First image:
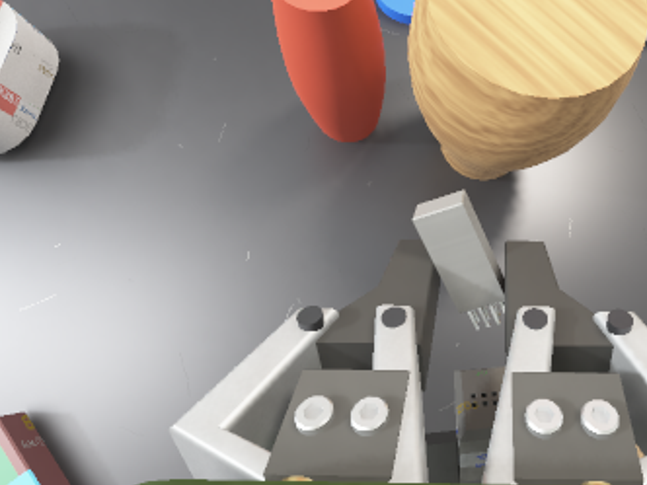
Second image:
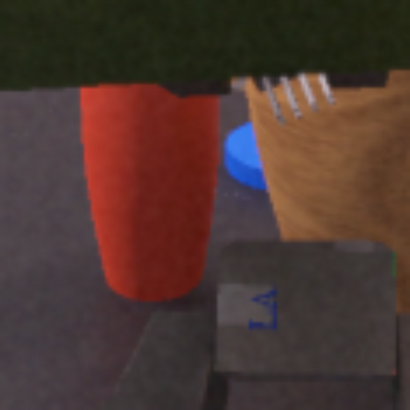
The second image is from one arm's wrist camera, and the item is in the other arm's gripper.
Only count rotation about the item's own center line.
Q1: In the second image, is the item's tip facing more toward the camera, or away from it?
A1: Toward

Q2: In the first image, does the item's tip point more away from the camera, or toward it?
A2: Away

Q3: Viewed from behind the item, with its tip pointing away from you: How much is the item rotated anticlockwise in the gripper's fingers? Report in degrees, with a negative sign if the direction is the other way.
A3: -1
